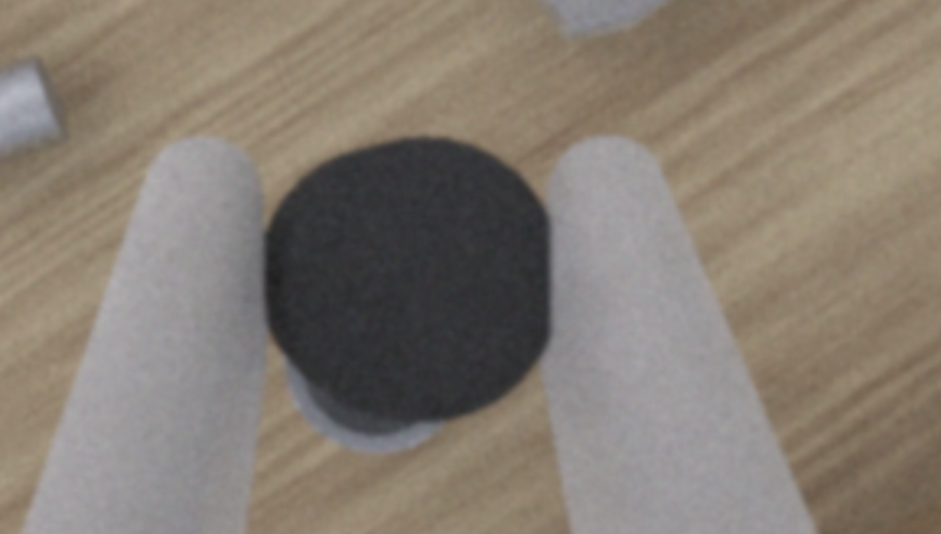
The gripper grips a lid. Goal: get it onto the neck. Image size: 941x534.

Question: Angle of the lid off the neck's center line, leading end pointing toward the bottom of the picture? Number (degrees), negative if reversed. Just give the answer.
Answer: 0
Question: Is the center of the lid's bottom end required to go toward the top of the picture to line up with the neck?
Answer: no
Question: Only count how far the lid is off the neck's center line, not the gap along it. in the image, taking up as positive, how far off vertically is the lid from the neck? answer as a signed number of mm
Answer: +6.8 mm
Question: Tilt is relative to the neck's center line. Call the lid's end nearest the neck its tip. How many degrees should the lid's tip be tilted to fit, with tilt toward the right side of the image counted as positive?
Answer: 12°
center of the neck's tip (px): (376, 360)
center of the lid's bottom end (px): (385, 276)
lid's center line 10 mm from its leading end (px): (416, 279)
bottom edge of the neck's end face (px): (376, 453)
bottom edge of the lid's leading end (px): (385, 406)
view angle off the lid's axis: 12°
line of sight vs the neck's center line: 4°
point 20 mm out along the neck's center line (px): (376, 379)
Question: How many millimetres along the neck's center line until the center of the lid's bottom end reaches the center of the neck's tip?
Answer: Unclear when looking along the axis: about 0 to 12 mm. A look from the side would settle it.
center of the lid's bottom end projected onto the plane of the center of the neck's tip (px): (385, 274)
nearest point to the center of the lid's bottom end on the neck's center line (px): (376, 365)
